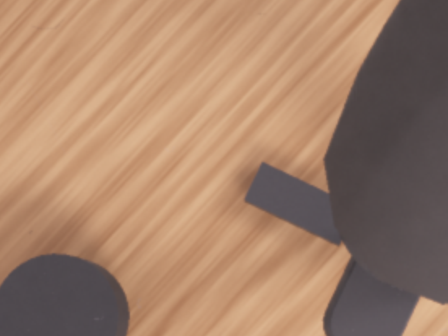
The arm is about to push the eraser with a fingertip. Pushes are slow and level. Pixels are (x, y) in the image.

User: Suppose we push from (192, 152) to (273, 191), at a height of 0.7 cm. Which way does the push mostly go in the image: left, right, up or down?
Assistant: right

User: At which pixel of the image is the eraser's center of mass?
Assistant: (300, 204)

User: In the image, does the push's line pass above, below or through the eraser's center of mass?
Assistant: Through it

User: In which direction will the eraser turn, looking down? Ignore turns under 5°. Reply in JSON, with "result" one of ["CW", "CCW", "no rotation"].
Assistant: {"result": "no rotation"}
